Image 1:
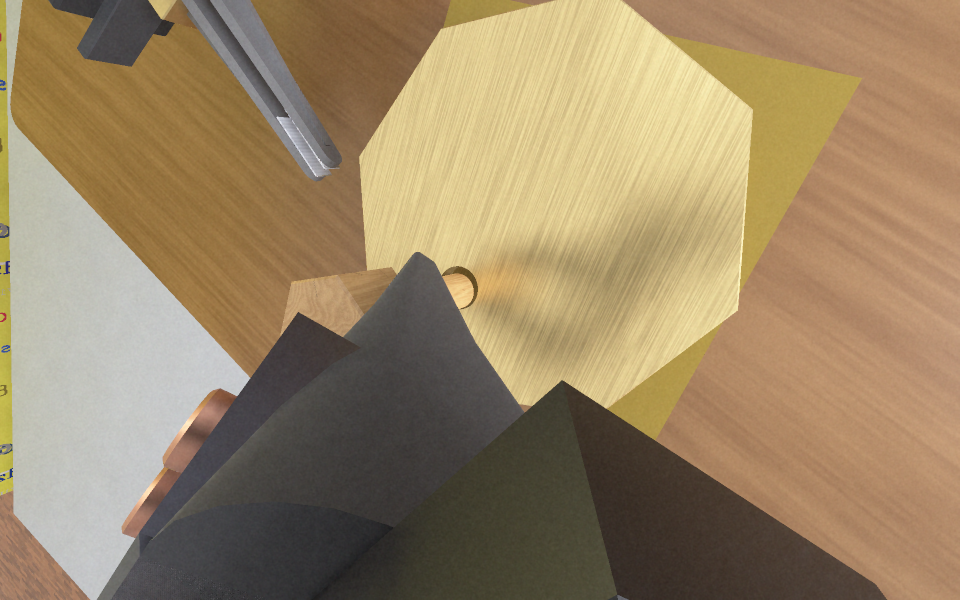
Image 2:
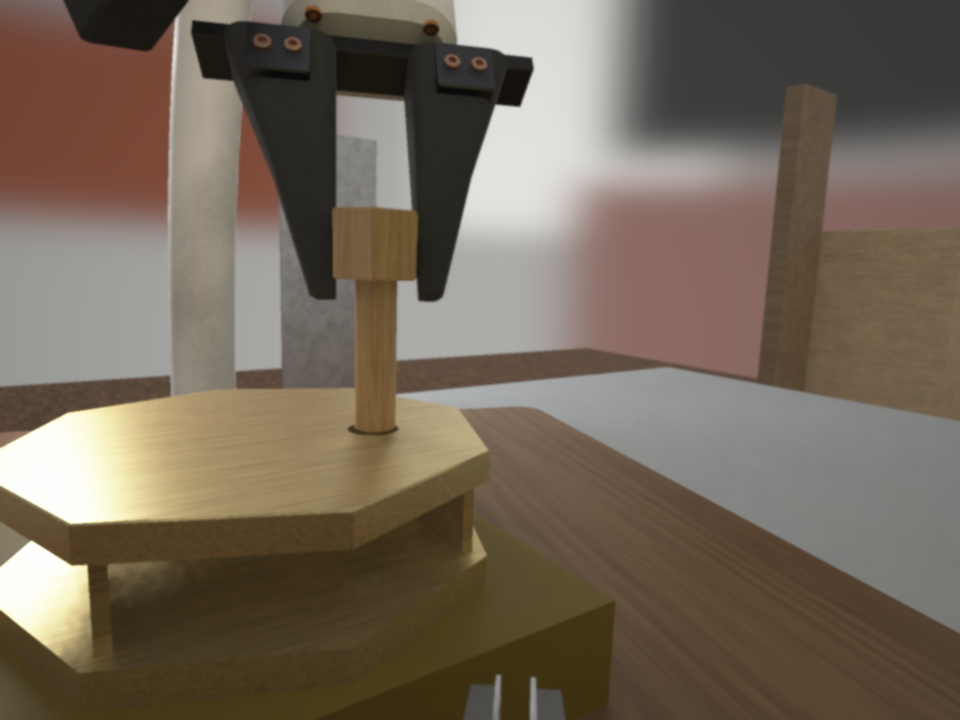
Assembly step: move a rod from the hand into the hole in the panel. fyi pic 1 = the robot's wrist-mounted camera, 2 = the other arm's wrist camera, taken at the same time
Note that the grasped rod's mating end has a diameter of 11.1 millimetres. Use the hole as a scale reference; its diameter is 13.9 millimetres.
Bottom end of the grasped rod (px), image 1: (457, 290)
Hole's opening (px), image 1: (458, 287)
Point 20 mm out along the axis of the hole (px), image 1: (425, 297)
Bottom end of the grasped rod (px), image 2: (375, 426)
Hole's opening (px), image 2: (373, 428)
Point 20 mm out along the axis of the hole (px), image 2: (373, 356)
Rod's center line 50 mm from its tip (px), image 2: (376, 241)
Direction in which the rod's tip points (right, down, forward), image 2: [-0.03, 0.99, 0.15]
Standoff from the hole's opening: 0.4 mm
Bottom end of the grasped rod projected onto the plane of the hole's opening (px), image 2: (375, 427)
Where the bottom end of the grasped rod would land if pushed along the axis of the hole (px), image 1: (458, 290)
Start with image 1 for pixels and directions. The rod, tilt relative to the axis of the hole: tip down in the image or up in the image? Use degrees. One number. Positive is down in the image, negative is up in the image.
0
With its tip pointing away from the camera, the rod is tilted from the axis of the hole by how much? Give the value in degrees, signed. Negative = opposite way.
0
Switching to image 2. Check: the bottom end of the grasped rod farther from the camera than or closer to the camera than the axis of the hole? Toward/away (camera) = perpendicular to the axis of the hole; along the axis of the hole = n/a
Farther
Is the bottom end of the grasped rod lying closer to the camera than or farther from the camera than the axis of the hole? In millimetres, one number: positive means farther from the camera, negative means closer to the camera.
0.7
